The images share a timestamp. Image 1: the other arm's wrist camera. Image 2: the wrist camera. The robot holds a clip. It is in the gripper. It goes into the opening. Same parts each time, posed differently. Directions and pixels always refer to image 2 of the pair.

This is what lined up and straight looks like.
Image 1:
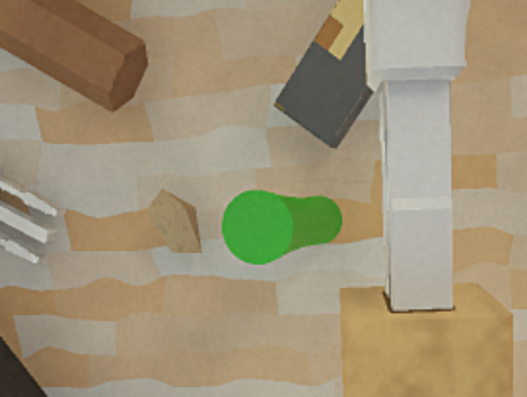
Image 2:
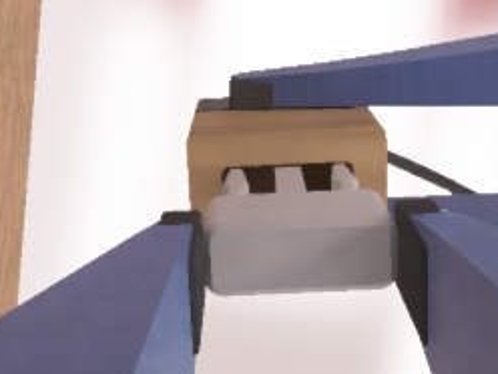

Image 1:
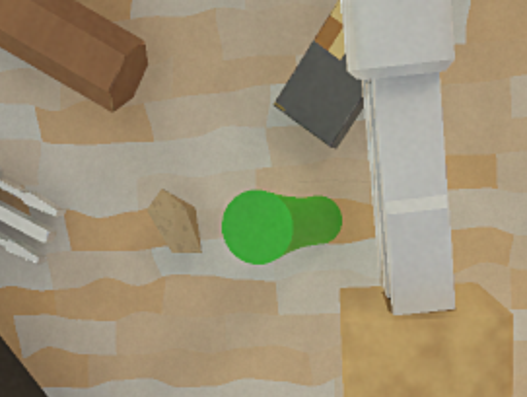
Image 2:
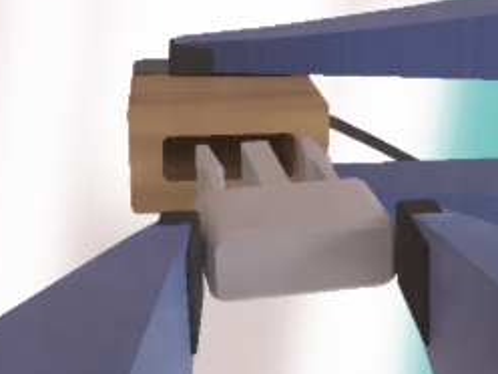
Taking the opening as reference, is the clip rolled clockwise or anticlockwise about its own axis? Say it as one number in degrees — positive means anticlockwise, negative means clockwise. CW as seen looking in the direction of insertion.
2
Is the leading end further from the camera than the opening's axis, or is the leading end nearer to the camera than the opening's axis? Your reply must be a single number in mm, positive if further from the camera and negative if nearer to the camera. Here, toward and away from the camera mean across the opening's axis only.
1
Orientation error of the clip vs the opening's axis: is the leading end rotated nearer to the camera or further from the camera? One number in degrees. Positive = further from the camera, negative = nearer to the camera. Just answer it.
-5
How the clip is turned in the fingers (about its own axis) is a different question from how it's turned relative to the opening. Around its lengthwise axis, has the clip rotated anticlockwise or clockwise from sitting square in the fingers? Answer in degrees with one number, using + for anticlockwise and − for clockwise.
-1
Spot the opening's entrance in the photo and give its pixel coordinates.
[229, 157]
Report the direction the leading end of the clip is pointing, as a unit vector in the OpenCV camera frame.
[-0.13, -0.37, 0.92]
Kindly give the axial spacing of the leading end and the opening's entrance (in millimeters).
1 mm
